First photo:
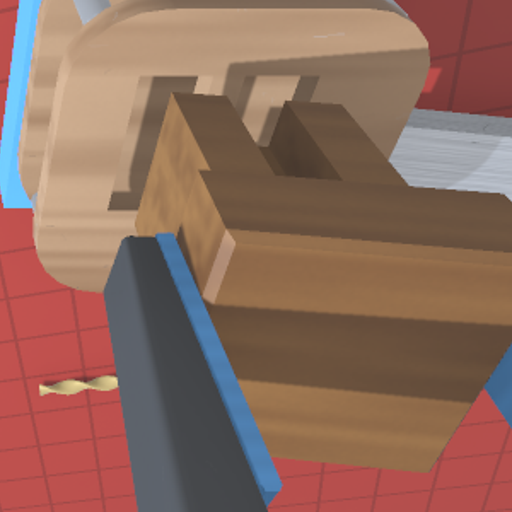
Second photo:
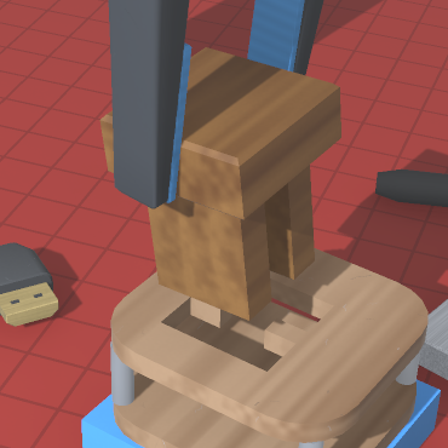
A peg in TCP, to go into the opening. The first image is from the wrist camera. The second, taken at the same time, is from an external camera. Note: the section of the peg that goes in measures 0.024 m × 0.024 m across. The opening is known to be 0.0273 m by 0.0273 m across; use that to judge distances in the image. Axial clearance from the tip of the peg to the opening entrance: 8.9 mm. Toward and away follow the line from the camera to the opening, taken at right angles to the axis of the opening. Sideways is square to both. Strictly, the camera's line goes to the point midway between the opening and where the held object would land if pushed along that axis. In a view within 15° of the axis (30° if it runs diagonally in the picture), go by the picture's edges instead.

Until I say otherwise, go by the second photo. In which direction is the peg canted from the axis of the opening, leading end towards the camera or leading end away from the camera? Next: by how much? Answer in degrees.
0.5° away
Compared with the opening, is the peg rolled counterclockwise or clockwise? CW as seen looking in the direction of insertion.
clockwise
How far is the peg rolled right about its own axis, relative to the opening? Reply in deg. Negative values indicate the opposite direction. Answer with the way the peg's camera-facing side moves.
-2.5
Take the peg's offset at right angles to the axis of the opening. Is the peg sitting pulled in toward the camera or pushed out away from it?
Pushed out away from the camera, 1.8 mm.
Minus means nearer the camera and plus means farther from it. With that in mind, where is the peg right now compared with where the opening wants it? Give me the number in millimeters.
+1.8 mm
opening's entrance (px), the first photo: (206, 147)
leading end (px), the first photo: (230, 164)
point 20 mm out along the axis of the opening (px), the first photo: (248, 228)
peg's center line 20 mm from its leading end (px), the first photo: (272, 242)
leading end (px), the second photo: (237, 275)
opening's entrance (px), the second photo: (248, 314)
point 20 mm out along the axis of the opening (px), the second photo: (252, 239)
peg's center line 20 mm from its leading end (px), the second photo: (230, 198)
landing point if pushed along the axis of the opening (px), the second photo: (236, 308)
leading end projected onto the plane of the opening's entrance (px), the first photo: (212, 131)
